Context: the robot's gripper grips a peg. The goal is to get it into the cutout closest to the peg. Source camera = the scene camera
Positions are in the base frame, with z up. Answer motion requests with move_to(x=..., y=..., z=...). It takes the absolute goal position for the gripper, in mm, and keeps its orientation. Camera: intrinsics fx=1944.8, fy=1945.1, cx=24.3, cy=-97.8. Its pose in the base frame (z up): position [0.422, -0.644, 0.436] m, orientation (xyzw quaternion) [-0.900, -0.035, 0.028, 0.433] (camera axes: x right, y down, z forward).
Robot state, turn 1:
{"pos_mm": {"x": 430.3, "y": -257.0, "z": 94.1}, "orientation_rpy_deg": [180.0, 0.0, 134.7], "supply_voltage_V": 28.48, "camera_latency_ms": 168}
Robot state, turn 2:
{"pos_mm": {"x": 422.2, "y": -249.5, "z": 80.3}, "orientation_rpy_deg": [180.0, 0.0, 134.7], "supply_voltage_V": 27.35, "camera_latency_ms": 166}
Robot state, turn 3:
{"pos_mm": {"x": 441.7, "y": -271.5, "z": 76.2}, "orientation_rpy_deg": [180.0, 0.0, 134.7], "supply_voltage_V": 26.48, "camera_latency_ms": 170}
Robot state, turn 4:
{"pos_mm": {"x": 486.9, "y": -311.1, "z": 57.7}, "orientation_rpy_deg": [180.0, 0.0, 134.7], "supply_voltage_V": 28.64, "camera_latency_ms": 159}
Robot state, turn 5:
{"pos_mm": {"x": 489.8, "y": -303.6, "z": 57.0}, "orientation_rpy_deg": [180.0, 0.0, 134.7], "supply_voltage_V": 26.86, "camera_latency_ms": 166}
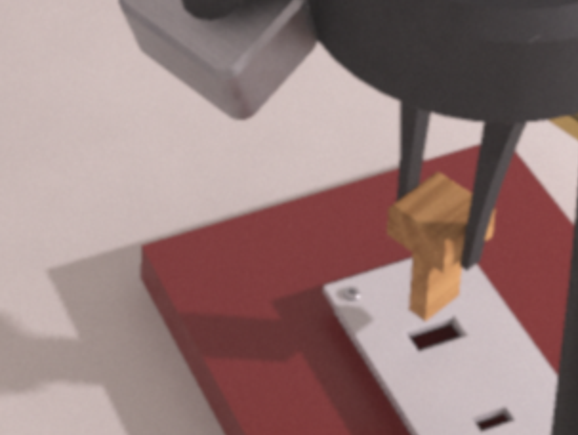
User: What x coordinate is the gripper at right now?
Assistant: 489.8

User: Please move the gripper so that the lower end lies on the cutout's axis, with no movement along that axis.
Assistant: move_to(x=491.4, y=-304.3, z=57.0)

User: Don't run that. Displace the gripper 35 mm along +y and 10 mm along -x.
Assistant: move_to(x=479.8, y=-268.6, z=57.0)

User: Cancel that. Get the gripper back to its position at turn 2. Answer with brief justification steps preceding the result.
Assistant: Now at {"x": 489.8, "y": -303.6, "z": 57.0}
Move by {"x": -67.6, "y": 54.1, "z": 23.3}
x: 489.8 - 67.6 = 422.2
y: -303.6 + 54.1 = -249.5
z: 57.0 + 23.3 = 80.3
Answer: move_to(x=422.2, y=-249.5, z=80.3)
